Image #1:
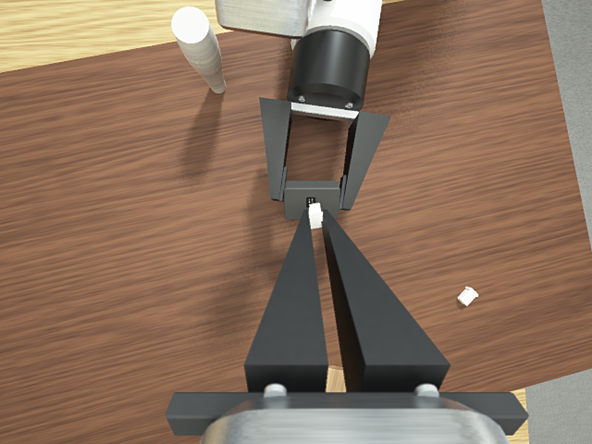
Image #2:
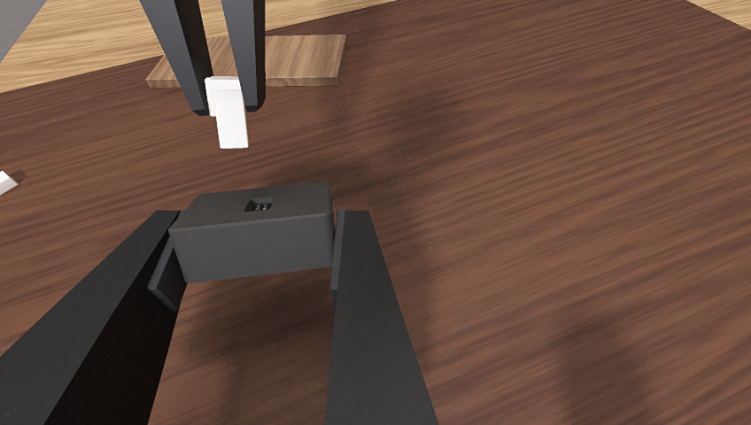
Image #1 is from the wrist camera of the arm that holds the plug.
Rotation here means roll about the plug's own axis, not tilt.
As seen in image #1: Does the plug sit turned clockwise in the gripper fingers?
No
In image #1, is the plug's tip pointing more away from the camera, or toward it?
Away
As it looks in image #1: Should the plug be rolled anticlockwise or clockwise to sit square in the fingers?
Clockwise
